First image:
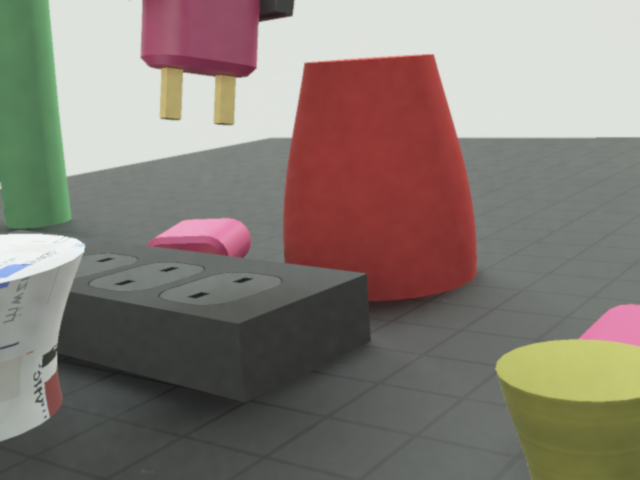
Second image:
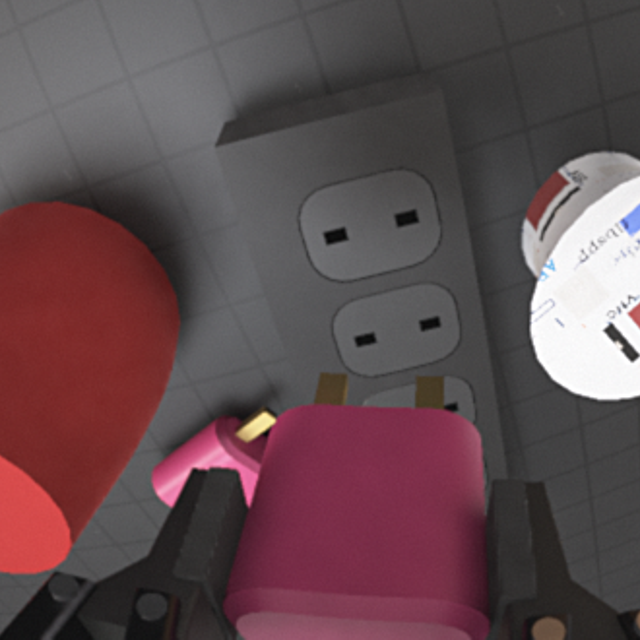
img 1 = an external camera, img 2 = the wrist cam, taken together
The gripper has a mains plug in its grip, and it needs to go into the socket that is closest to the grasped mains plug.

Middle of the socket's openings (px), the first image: (221, 287)
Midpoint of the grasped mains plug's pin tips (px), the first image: (197, 122)
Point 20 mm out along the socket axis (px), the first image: (216, 232)
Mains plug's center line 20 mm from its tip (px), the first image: (199, 65)
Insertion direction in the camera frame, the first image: [0.07, 0.98, 0.20]
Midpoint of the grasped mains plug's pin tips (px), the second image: (382, 379)
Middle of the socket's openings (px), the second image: (371, 227)
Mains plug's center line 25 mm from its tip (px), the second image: (373, 460)
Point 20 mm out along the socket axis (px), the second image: (378, 259)
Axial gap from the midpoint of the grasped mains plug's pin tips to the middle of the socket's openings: 5.77 cm
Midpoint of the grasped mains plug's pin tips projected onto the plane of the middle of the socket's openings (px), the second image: (360, 261)
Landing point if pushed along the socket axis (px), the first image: (212, 280)
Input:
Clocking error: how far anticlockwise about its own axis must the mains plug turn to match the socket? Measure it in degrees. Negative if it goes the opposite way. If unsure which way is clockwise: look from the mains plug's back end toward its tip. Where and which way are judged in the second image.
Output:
11
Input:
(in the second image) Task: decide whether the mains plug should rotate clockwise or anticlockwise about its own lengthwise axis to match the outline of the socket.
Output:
Anticlockwise
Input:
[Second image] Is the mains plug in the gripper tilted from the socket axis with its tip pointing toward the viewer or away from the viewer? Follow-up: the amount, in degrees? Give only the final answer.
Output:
1° toward
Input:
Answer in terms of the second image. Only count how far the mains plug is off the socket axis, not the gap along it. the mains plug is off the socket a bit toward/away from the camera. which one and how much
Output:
away, 10.6 mm
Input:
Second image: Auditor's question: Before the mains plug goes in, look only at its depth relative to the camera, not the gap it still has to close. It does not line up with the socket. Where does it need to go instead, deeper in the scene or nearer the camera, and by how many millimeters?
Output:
Nearer the camera, 10.6 mm
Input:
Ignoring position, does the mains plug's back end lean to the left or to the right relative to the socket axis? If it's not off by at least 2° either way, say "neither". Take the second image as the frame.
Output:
Left
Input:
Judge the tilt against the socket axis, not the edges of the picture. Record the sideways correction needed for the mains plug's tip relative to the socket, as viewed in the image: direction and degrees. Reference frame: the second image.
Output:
Left, 11°
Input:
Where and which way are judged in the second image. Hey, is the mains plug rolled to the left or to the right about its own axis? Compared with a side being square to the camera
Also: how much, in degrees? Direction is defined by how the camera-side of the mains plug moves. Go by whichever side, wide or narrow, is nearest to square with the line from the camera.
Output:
5° left
